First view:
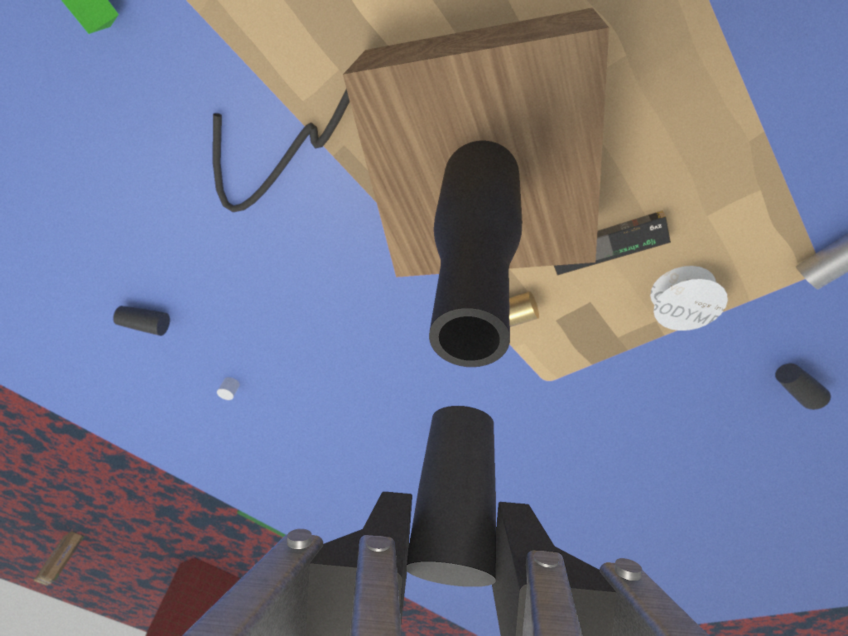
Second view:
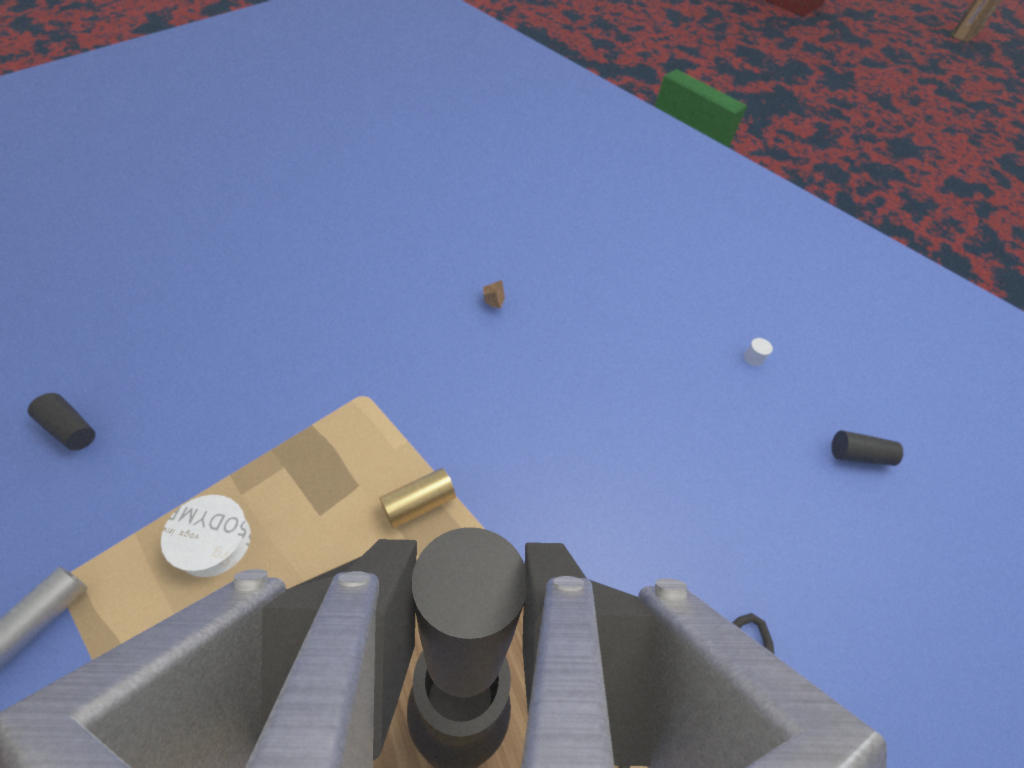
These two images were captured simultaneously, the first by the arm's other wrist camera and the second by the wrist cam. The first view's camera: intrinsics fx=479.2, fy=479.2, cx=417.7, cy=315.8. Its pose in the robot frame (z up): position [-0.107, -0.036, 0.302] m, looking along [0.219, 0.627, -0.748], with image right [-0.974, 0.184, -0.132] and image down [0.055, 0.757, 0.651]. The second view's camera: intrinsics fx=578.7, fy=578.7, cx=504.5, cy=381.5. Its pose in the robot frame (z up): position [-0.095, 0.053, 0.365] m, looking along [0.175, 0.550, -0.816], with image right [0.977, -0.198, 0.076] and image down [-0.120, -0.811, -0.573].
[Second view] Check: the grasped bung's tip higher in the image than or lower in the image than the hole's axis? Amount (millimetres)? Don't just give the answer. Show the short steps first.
Tip at [464, 655], hole at [462, 679]
Gap along the axis ≈ 34.7 mm
Pushed straight in, it lands at [462, 678]
Its miss has a component of 0.9 px up in the image
Scale that way ≈ 3.89 px/mm
Offset = 0.9 / 3.89 = 0.2 mm
=> higher, 0.2 mm

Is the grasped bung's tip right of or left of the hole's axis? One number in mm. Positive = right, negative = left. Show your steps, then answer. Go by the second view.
Tip at [464, 655], hole at [462, 679]
Gap along the axis ≈ 34.7 mm
Pushed straight in, it lands at [462, 678]
Its miss has a component of 0.0 px left
Scale that way ≈ 3.5 px/mm
Offset = 0.0 / 3.5 = 0.0 mm
=> 0.0

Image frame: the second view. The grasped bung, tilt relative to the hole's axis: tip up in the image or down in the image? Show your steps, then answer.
Tip at [464, 655]
30 mm back along its center line: [468, 603]
If it were straight, that would be at [467, 627]
The difference has a component of 24.4 px up in the image
At about 5.32 px/mm, that's 24.4 / 5.32 = 4.6 mm
Its rear end leans asin(4.6 / 30) = 9° that way, so its tip points down in the image
=> down

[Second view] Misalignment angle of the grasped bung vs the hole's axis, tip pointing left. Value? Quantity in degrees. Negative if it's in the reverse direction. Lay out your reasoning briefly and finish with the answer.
Tip at [464, 655]
30 mm back along its center line: [468, 603]
If it were straight, that would be at [467, 627]
The difference has a component of 0.3 px right
At about 5.07 px/mm, that's 0.3 / 5.07 = 0.1 mm
Its rear end leans asin(0.1 / 30) = 0° that way
=> 0
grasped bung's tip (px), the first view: [462, 421]
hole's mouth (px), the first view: [468, 339]
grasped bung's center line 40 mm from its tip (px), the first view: [450, 571]
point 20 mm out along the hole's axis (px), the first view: [465, 383]
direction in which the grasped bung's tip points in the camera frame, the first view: [0.13, -0.76, 0.64]
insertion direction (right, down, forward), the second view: [-0.08, 0.57, 0.82]
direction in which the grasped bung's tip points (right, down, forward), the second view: [-0.08, 0.69, 0.72]
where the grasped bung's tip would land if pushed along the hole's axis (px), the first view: [468, 339]
